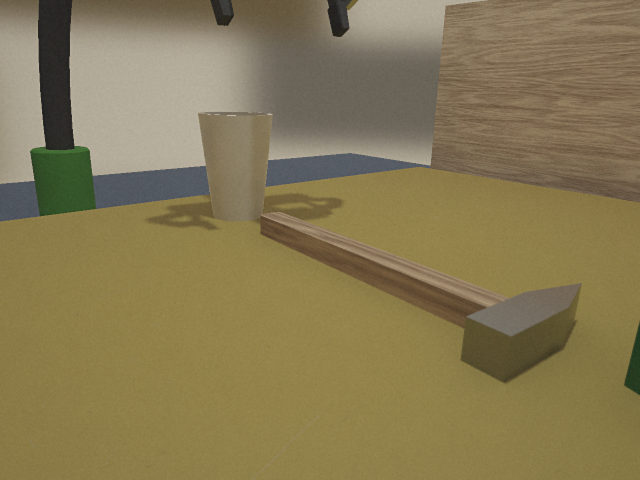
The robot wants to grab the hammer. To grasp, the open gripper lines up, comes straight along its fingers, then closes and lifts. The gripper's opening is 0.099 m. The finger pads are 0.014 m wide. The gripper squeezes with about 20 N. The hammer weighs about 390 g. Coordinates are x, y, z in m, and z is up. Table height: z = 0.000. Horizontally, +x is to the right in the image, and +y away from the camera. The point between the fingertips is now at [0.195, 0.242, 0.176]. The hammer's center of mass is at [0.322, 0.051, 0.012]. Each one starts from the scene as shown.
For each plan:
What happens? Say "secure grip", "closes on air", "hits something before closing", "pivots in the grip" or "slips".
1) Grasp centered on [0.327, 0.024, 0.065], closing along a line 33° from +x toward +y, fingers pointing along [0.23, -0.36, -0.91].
closes on air
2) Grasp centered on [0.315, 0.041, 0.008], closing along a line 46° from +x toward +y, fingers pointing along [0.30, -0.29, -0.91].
secure grip
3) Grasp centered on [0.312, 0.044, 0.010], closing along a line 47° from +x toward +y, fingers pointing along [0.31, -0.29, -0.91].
secure grip
